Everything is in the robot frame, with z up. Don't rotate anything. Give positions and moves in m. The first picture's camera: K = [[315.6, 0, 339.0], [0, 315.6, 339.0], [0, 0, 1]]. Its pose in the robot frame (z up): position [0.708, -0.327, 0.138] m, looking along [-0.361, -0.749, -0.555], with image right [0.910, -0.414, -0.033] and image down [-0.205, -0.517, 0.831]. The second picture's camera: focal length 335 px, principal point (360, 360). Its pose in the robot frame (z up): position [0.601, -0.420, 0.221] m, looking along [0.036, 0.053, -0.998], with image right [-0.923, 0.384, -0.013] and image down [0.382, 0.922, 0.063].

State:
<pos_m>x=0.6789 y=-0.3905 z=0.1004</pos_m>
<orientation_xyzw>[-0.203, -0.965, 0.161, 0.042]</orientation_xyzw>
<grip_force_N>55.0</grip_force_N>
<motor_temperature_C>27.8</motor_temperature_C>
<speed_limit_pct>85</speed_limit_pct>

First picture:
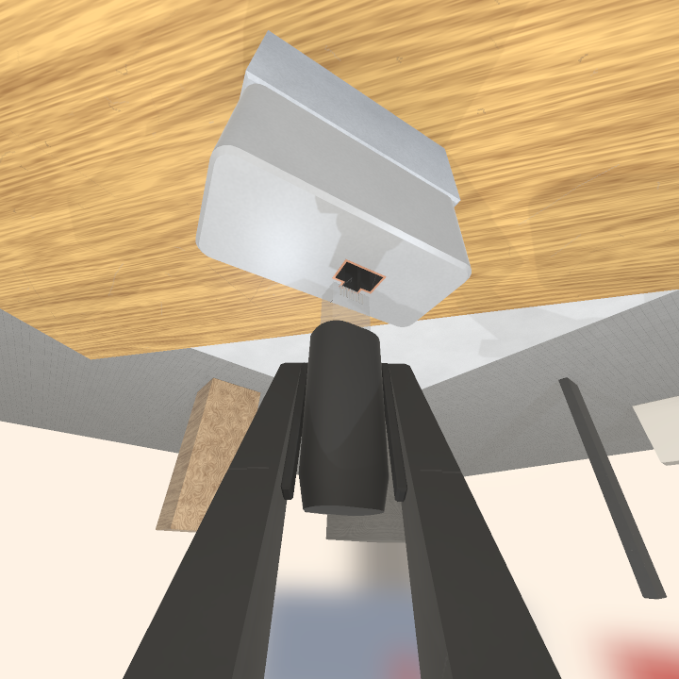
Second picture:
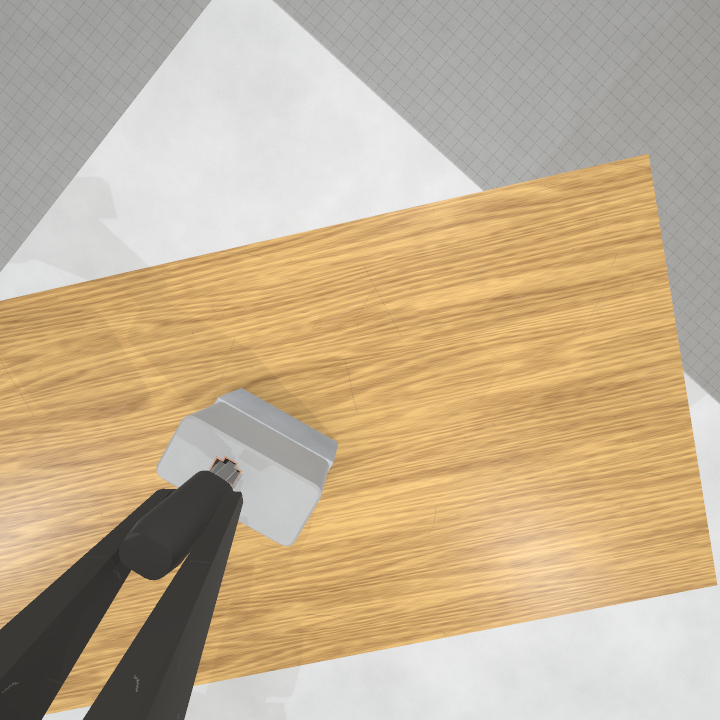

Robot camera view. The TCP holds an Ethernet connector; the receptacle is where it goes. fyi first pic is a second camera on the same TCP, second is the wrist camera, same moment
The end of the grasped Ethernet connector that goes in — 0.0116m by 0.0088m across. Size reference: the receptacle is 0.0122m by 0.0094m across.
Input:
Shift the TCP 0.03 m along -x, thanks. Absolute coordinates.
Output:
x=0.6489 y=-0.3905 z=0.1004
